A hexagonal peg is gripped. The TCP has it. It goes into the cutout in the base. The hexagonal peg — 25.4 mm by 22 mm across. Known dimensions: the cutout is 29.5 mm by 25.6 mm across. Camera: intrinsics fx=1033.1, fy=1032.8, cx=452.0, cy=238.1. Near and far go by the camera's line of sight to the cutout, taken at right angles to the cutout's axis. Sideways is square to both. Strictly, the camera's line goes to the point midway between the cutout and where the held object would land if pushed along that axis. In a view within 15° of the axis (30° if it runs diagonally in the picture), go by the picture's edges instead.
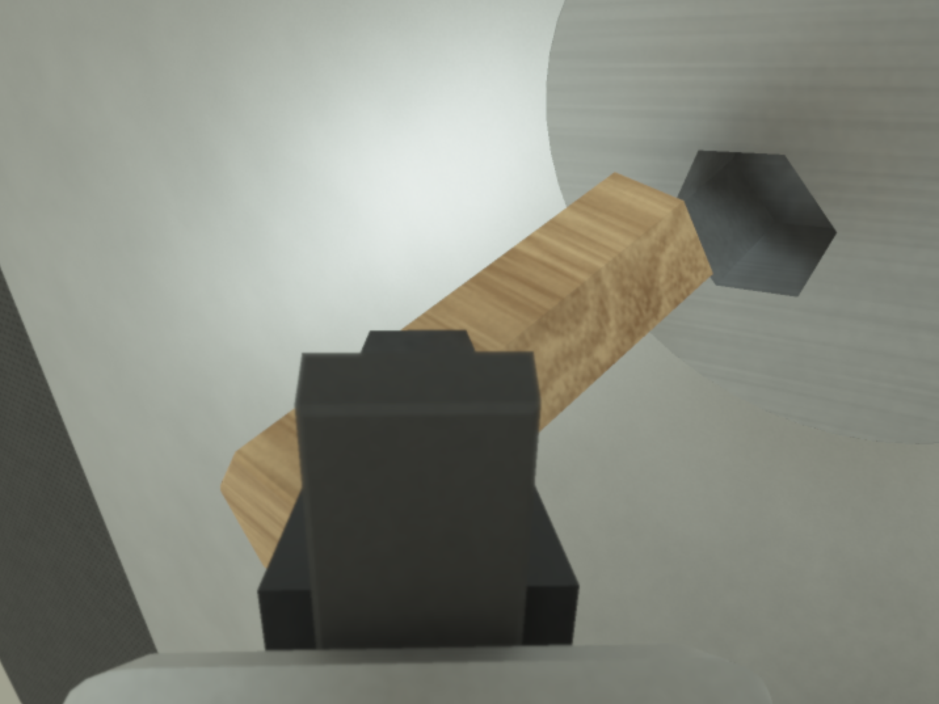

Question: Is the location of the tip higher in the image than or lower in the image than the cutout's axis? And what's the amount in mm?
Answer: 9.3 mm higher
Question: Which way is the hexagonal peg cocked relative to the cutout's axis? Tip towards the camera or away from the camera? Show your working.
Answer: Tip at (646, 240)
30 mm back along its center line: (527, 338)
If it were straight, that would be at (543, 332)
The difference has a component of 16.3 px away from the camera
At about 4.59 px/mm, that's 16.3 / 4.59 = 3.6 mm
Its tail end leans asin(3.6 / 30) = 7° that way, so its tip points towards the camera
Answer: Towards
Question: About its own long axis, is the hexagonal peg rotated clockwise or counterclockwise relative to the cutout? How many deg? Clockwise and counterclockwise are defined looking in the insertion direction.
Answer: 16 degrees clockwise
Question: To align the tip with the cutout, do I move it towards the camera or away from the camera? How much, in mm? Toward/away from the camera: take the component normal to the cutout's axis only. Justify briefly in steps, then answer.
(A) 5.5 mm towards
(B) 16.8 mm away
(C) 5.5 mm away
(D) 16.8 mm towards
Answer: Tip at (646, 240), cutout at (748, 223)
Gap along the axis ≈ 14.8 mm
Pushed straight in, it lands at (688, 202)
Its miss has a component of 26.8 px away from the camera
Scale that way ≈ 4.85 px/mm
Offset = 26.8 / 4.85 = 5.5 mm
Answer: A
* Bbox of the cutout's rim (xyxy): [672, 150, 832, 295]
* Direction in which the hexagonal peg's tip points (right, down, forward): [0.68, -0.47, 0.56]
